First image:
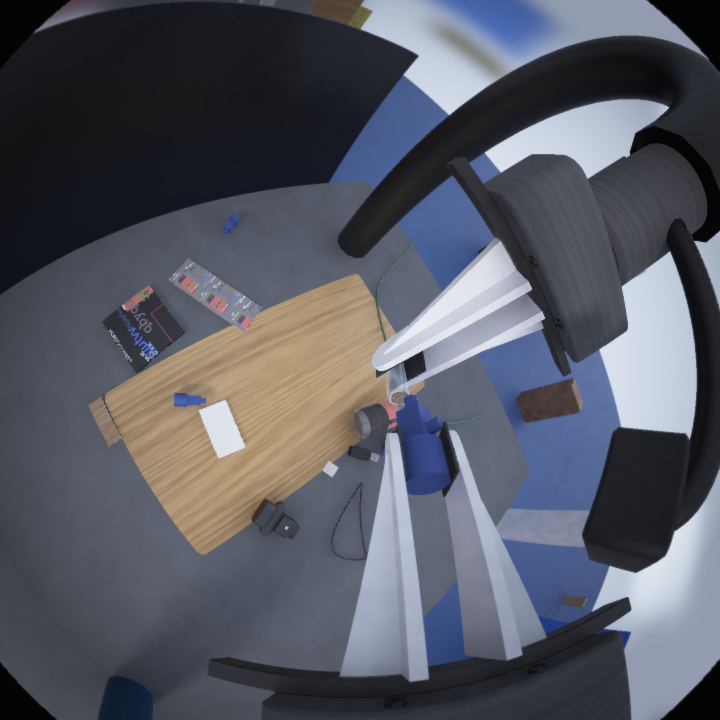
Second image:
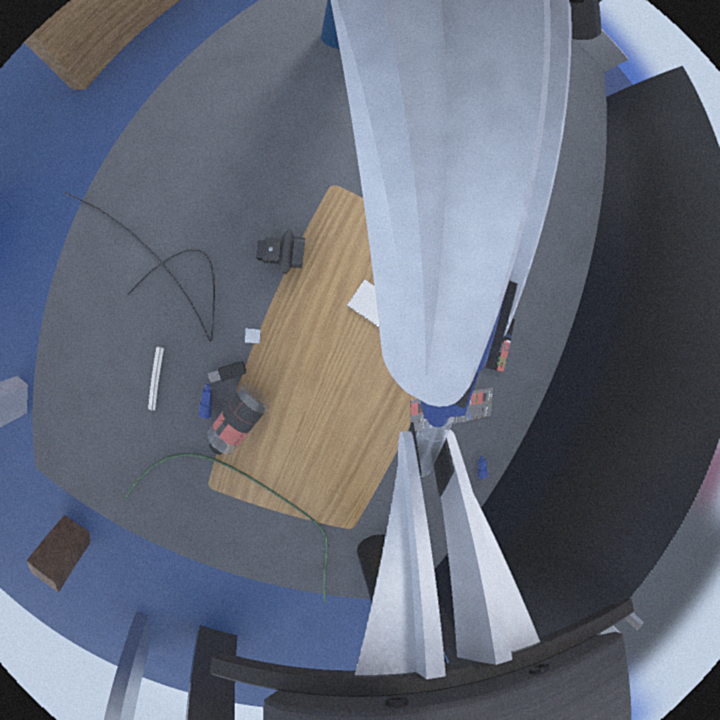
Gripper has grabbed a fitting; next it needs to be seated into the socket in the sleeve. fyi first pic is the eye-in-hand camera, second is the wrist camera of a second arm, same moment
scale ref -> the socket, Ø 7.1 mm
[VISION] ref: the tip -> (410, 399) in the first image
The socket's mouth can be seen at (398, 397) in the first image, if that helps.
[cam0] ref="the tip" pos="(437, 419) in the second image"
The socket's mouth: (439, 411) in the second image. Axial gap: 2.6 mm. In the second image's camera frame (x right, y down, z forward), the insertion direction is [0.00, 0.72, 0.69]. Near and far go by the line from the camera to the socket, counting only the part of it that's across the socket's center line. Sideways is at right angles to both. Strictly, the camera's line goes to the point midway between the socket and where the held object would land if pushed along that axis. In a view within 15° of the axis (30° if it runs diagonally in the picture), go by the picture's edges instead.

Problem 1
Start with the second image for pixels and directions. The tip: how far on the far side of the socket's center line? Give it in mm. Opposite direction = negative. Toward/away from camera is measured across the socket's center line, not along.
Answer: -5
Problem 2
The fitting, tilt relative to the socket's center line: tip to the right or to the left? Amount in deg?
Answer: Right, 4 degrees
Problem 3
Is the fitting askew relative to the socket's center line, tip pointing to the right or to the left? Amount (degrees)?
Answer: Right, 4 degrees
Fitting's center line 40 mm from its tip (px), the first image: (426, 479)
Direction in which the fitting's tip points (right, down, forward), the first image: [-0.02, -0.62, 0.78]
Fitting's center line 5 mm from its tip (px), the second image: (439, 408)
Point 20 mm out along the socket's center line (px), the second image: (455, 364)
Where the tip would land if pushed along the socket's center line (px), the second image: (435, 424)
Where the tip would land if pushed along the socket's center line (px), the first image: (410, 395)
